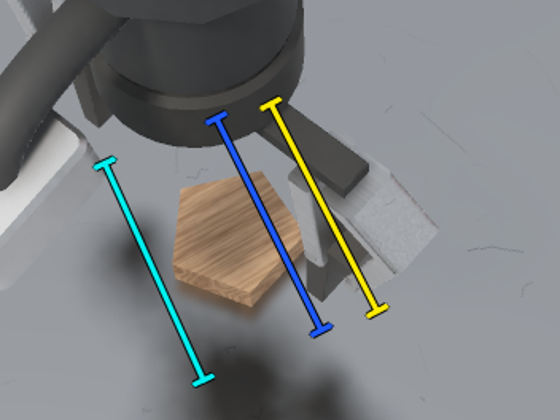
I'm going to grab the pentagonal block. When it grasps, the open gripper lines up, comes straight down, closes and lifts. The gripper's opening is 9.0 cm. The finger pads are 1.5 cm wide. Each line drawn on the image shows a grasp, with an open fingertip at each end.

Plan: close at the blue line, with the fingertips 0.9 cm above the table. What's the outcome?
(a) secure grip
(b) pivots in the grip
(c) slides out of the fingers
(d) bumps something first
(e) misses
a
